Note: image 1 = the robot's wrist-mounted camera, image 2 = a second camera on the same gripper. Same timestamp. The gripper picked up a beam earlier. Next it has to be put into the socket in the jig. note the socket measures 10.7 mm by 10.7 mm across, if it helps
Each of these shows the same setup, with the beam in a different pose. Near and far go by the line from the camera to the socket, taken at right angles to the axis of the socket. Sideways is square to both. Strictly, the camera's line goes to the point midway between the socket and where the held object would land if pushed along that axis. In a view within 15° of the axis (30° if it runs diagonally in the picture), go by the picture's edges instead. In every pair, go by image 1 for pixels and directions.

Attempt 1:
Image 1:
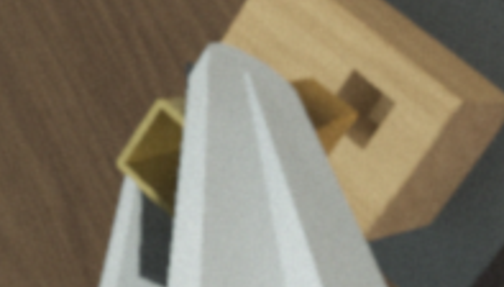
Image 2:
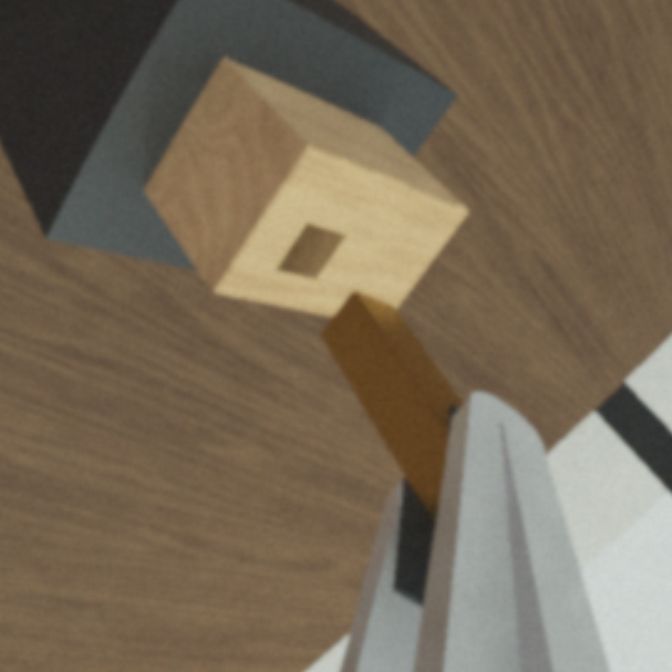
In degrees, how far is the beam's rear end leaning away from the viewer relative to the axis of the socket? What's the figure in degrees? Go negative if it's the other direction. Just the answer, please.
-8.5
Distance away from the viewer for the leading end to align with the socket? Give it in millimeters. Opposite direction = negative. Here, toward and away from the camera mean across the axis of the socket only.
2.7
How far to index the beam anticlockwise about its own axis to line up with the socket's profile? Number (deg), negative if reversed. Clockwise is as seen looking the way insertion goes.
1.4
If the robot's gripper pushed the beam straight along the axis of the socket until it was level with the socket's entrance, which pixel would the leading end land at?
(372, 119)

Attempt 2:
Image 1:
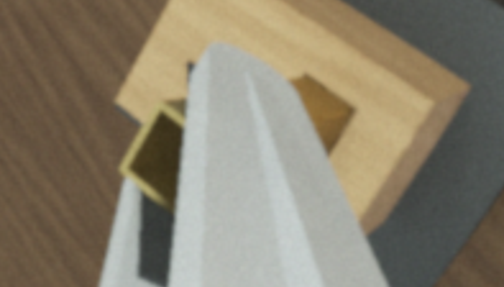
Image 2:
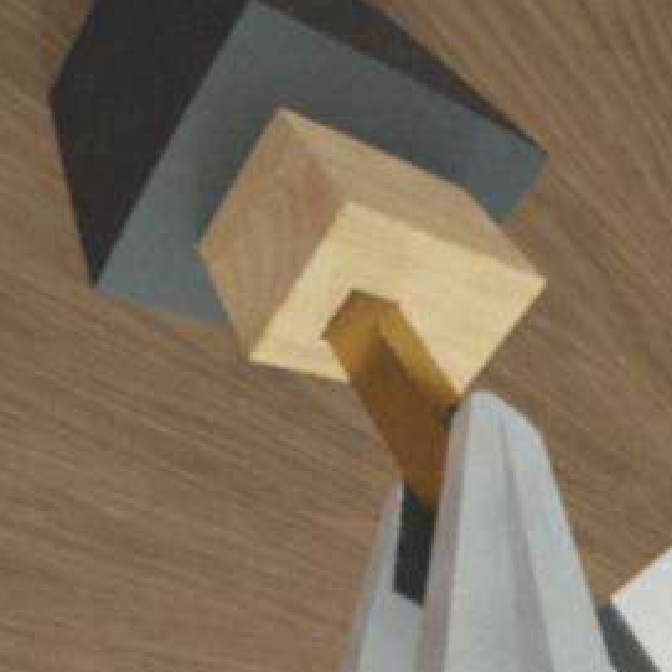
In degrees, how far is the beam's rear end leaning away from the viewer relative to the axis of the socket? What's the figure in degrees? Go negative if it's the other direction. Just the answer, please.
0.0
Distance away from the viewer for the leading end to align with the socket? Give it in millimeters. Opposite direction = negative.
-0.1
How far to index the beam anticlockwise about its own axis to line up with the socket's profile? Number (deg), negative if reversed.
0.0
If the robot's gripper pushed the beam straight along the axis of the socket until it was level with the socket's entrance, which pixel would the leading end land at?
(313, 118)

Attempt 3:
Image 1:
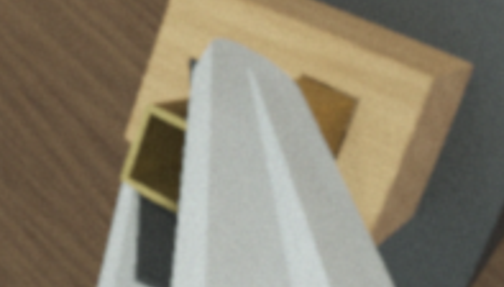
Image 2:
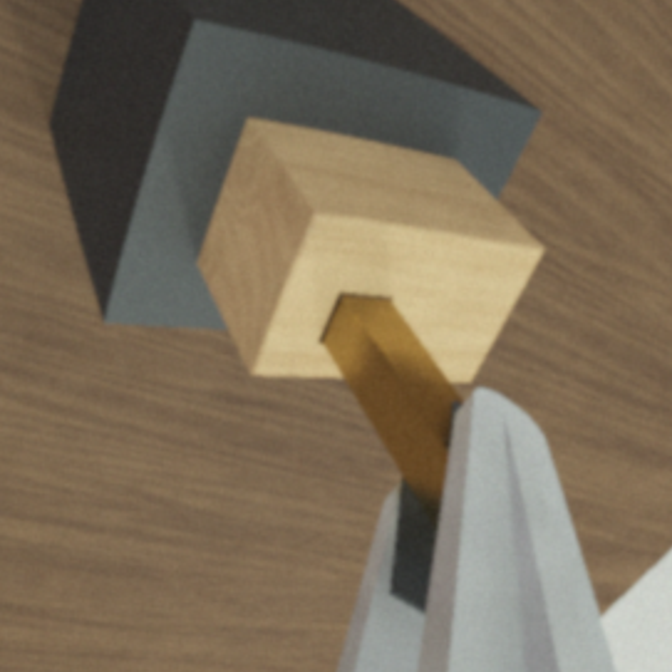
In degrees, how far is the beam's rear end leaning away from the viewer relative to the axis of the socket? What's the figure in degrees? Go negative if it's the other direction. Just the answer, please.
0.0
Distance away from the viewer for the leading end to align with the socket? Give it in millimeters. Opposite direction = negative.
-0.1
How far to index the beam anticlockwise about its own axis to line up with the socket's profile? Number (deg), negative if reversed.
0.0
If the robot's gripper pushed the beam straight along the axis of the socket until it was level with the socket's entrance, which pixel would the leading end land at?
(318, 116)

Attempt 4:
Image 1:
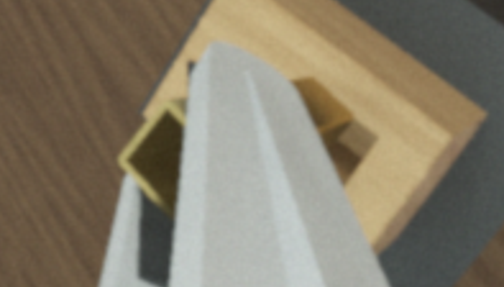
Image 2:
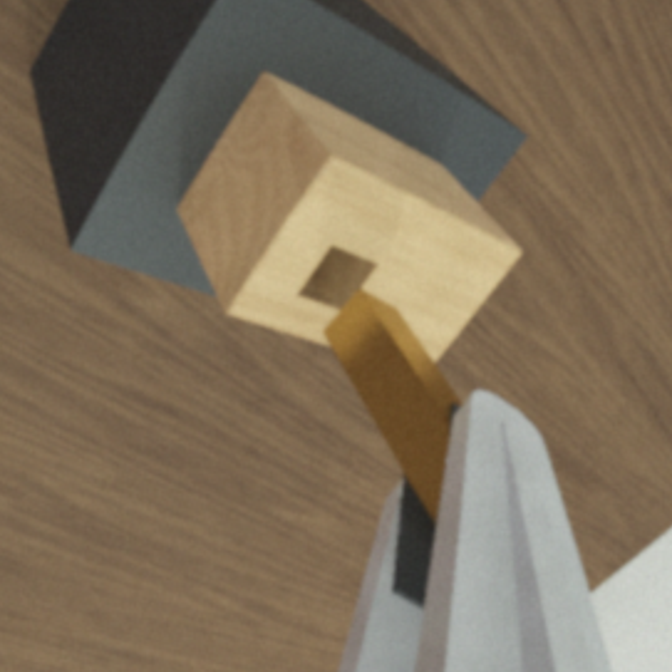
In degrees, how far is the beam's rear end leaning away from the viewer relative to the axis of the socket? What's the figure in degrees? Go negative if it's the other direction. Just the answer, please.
-0.6
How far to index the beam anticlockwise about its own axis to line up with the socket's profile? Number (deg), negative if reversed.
5.8
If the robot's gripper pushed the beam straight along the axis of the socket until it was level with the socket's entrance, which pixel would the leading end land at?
(326, 114)

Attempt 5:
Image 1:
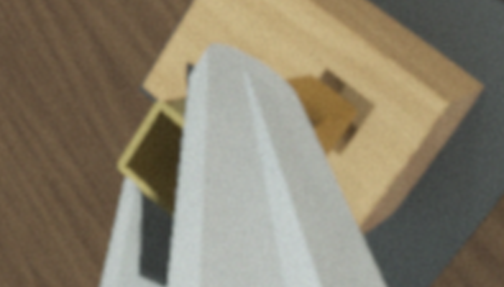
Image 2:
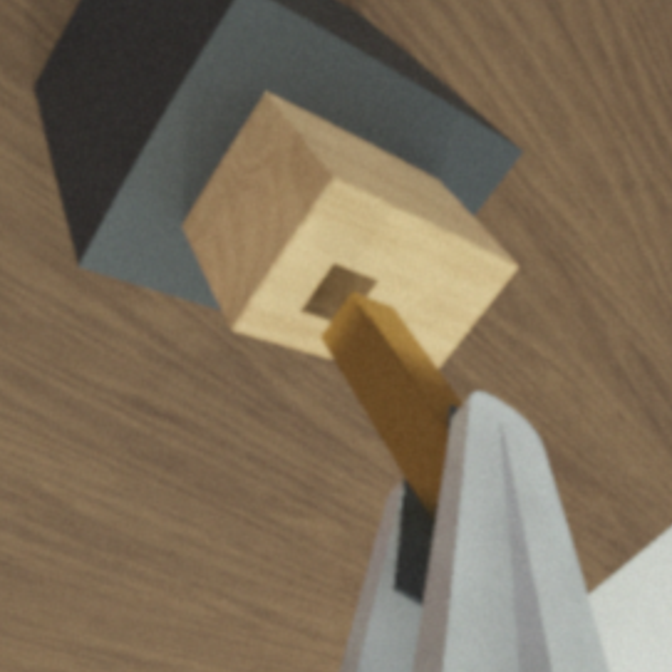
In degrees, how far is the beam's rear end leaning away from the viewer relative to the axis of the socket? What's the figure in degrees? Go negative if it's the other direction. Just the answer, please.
0.0
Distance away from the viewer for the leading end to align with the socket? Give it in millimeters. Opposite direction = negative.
0.0
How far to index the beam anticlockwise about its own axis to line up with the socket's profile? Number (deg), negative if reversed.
0.0
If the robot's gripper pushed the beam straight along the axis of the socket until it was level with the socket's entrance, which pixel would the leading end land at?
(333, 111)
